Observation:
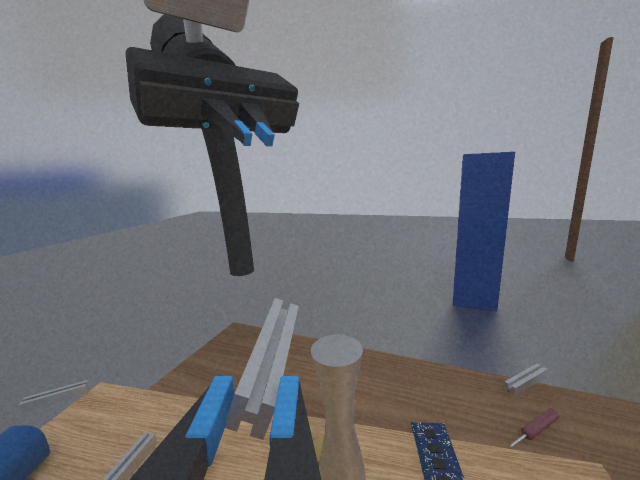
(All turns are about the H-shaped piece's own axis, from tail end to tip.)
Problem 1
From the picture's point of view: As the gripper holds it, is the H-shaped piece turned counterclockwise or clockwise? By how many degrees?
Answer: clockwise, 19.8 degrees

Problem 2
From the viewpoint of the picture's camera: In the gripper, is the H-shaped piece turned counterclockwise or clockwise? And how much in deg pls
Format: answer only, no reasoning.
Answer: clockwise, 19.8 degrees

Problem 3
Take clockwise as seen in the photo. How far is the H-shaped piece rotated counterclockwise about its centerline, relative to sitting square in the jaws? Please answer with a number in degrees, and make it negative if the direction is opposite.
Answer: -19.8

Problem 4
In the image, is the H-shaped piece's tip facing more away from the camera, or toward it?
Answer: away

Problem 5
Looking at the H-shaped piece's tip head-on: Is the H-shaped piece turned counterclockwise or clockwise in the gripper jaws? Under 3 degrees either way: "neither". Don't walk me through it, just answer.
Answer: counterclockwise
